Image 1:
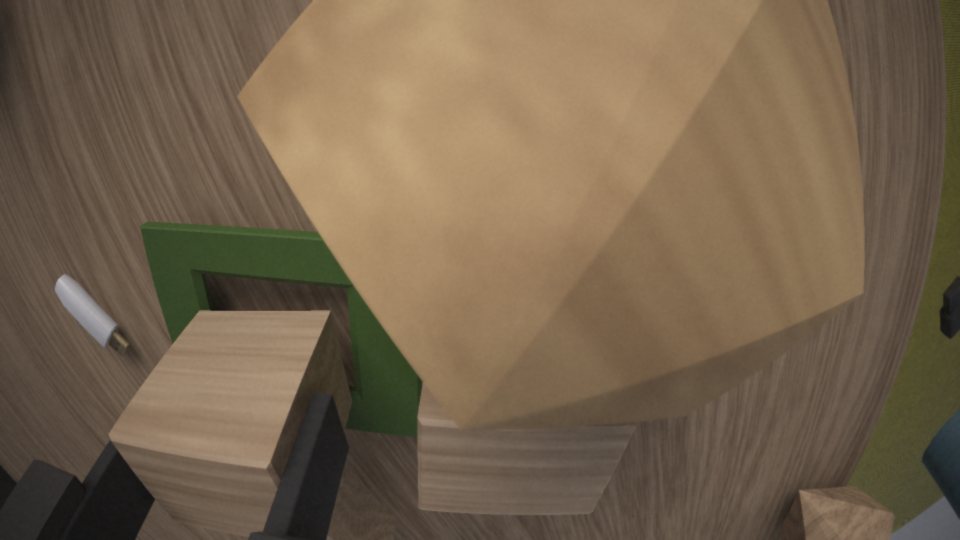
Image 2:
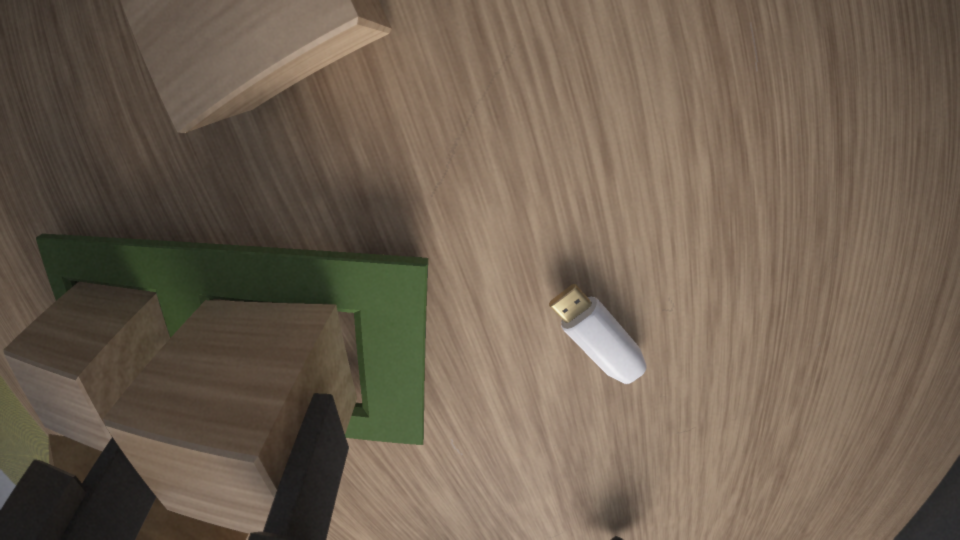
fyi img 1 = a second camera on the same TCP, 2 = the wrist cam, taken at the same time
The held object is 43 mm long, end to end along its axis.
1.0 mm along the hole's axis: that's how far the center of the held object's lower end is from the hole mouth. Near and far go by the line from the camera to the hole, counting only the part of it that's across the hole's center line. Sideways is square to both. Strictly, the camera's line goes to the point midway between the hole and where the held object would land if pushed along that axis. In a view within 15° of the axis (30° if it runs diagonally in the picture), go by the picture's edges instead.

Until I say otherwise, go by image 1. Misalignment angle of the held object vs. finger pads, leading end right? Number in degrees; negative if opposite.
-2
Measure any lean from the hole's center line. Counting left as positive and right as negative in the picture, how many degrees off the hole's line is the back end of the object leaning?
-2°
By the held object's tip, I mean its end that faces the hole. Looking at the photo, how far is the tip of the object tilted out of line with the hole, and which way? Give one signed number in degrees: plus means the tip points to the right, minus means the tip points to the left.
-2°
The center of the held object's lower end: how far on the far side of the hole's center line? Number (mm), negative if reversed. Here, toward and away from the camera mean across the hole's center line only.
4.0
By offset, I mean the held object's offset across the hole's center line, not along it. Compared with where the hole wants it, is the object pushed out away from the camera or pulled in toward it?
Pushed out
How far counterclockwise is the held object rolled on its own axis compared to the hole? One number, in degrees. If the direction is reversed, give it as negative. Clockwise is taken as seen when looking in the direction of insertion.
6
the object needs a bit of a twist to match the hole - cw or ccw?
cw
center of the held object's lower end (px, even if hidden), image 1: x=276, y=355
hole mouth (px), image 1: x=275, y=339
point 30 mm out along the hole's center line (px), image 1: x=223, y=428
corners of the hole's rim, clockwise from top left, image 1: x=197, y=277, x=345, y=292, x=355, y=395, x=224, y=374
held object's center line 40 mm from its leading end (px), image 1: x=215, y=486
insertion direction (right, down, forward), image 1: [0.00, -0.46, 0.89]
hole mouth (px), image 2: x=284, y=360
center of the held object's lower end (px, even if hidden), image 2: x=281, y=349
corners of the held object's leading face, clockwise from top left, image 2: x=210, y=301, x=334, y=305, x=354, y=393, x=240, y=382
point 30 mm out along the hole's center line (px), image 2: x=240, y=450
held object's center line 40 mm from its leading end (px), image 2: x=208, y=477
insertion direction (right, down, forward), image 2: [-0.02, -0.47, 0.88]
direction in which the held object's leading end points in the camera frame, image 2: [0.02, -0.46, 0.89]
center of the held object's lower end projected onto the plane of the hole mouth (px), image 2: x=282, y=346
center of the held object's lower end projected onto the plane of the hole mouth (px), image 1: x=277, y=353
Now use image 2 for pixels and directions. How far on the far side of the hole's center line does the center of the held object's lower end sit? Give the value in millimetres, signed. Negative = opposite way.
-4.1
